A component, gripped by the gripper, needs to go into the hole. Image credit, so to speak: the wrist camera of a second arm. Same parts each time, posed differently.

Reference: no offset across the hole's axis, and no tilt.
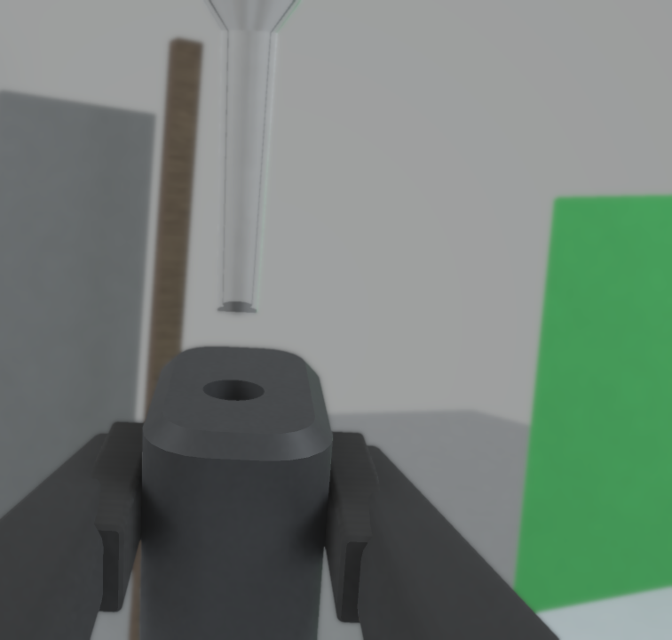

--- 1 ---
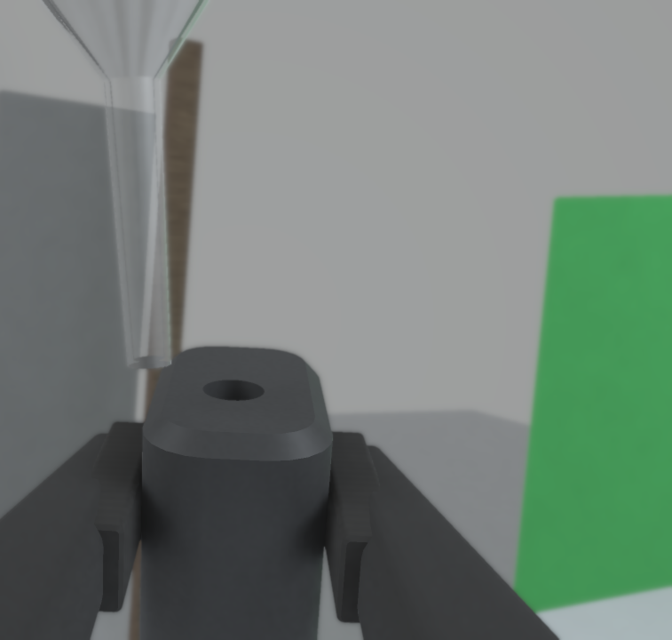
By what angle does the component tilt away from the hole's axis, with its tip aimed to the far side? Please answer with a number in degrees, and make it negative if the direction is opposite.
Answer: -7
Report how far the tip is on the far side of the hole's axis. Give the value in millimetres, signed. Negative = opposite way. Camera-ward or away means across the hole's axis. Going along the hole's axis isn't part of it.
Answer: -5.9
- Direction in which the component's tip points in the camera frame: [0.05, 0.99, 0.14]

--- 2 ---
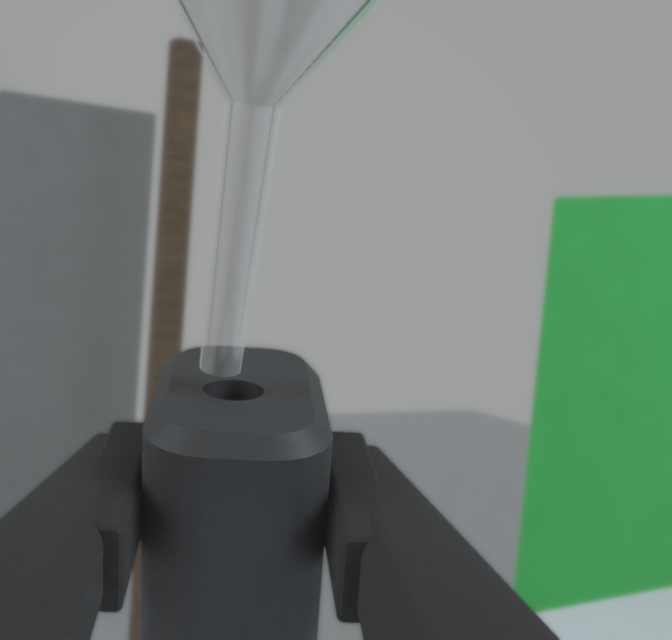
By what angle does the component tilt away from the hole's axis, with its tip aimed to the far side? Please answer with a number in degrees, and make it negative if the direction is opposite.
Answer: +2
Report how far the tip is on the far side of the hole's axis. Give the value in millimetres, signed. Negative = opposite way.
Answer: 0.0
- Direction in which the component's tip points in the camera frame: [-0.13, 0.95, 0.29]
